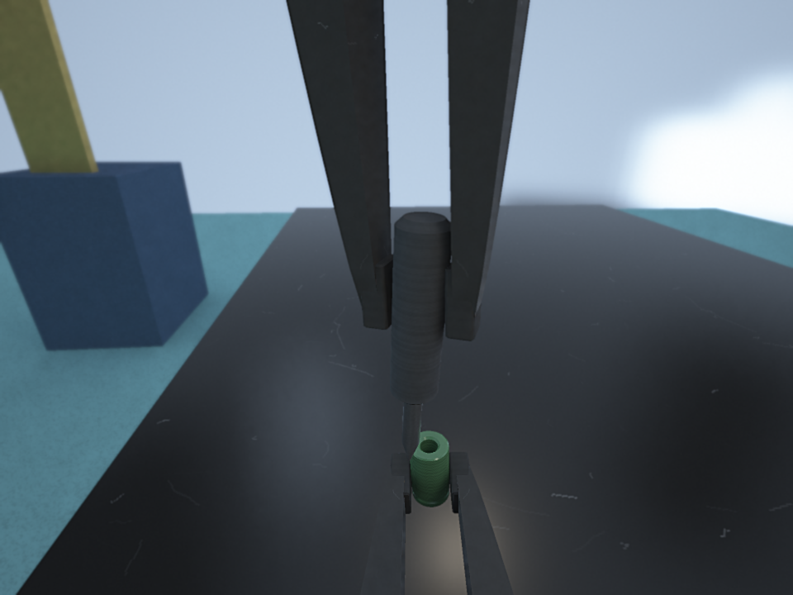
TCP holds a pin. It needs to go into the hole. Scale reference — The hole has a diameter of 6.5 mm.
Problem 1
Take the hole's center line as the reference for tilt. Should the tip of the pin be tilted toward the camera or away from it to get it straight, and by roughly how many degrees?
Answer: Toward the camera, 2°

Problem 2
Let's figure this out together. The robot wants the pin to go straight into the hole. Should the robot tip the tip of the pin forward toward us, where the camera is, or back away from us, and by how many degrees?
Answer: Forward toward us, 2 degrees.

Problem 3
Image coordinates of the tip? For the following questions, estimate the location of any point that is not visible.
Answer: [409, 459]

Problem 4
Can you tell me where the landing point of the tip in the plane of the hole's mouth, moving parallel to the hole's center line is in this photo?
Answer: [410, 469]

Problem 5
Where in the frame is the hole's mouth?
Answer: [428, 444]

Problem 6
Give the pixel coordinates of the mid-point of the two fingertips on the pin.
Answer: [421, 325]

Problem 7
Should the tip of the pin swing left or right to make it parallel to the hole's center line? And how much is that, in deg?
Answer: right, 5 degrees

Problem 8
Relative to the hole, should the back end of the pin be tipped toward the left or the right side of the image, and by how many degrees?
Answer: Toward the left side, 5 degrees

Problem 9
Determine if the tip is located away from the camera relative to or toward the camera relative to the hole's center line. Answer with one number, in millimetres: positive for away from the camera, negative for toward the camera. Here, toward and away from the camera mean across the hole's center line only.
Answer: -10.4

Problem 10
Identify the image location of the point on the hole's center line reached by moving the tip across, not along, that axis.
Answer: [428, 435]

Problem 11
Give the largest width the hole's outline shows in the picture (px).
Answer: 18 px

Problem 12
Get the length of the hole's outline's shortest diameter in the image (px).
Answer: 14 px
